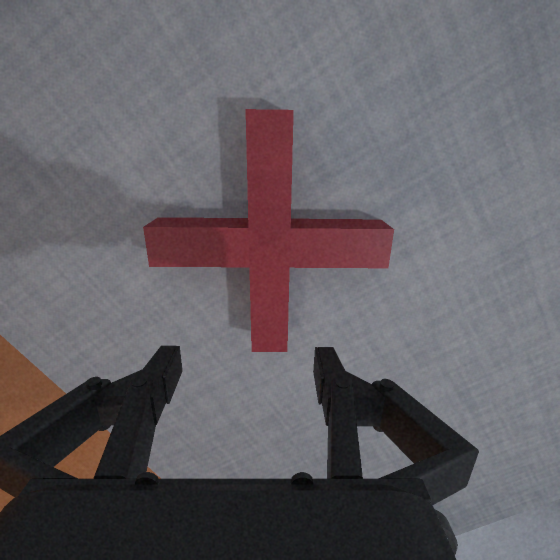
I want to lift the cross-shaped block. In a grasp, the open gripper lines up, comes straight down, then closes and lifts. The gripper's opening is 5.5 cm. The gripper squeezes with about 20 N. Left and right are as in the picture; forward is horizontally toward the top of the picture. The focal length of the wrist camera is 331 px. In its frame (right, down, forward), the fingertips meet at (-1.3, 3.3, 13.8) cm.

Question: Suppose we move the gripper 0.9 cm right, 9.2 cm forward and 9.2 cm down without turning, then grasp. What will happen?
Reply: It's held firmly, and lifts cleanly.

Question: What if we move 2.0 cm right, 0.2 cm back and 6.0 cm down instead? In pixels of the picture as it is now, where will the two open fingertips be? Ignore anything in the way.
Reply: (243, 299) and (337, 300)

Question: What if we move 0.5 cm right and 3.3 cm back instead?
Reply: (201, 418) and (322, 419)
